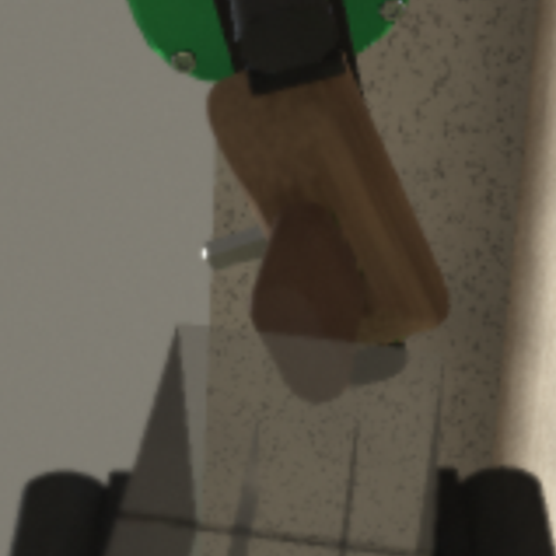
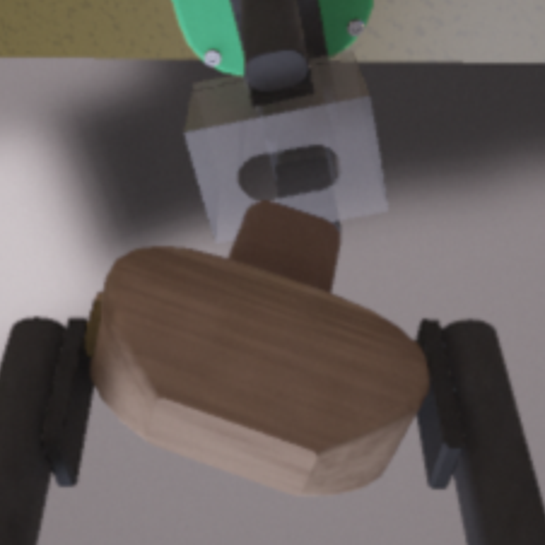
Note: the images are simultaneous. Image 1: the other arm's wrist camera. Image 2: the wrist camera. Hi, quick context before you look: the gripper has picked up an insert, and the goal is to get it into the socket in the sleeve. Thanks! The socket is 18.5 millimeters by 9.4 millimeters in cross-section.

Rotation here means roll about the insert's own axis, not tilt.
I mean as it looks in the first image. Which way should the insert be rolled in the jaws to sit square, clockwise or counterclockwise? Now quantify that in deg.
14 degrees clockwise
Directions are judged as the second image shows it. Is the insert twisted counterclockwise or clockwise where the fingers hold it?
Clockwise
